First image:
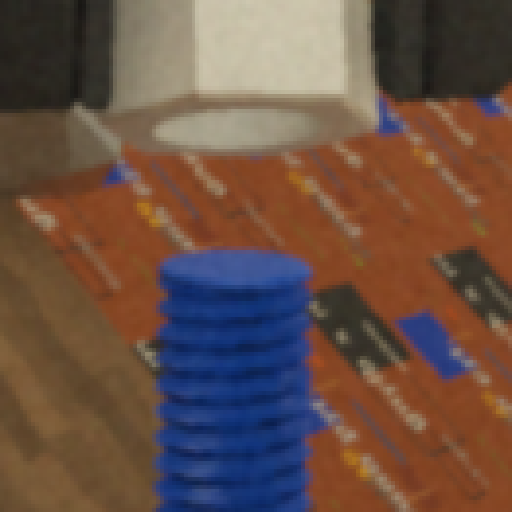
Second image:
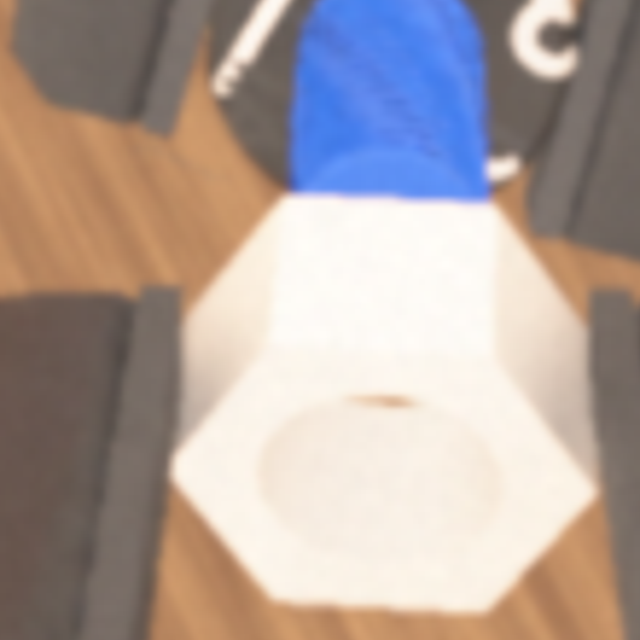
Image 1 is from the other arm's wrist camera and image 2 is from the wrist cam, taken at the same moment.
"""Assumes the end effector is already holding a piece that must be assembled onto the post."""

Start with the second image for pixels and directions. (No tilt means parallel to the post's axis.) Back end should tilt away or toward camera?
toward
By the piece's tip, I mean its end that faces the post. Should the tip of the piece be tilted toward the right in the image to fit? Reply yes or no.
no
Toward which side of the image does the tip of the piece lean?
Right
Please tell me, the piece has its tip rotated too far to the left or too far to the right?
Too far to the right.
